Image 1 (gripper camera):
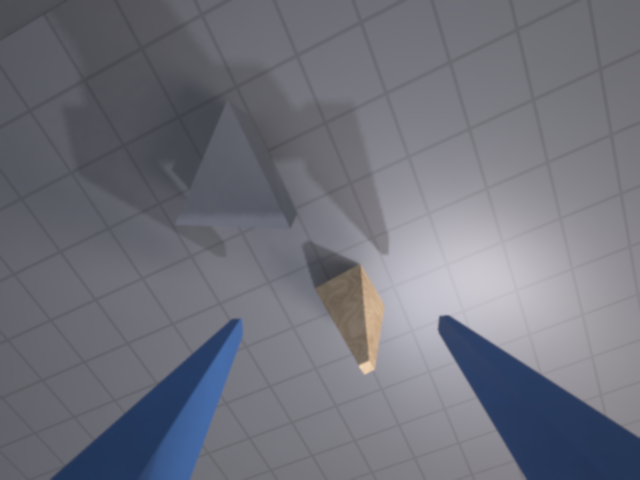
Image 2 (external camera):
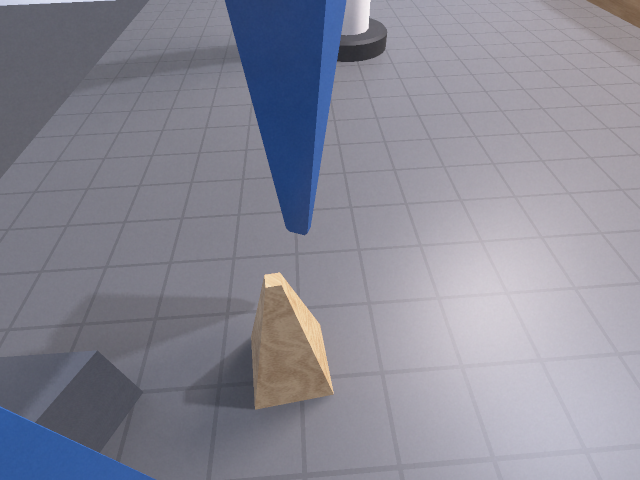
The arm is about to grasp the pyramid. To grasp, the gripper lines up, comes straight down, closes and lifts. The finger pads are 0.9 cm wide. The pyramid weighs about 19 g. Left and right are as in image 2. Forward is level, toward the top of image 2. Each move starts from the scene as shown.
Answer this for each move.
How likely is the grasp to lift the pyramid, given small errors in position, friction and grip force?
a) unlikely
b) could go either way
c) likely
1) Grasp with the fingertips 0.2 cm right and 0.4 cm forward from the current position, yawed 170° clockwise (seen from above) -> b
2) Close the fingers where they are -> a
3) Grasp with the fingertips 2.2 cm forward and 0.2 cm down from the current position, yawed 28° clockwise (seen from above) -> a
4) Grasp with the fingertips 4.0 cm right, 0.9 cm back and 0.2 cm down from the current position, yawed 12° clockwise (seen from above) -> a
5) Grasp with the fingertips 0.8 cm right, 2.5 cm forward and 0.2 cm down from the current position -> a
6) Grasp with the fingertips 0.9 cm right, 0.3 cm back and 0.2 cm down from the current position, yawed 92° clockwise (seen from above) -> a
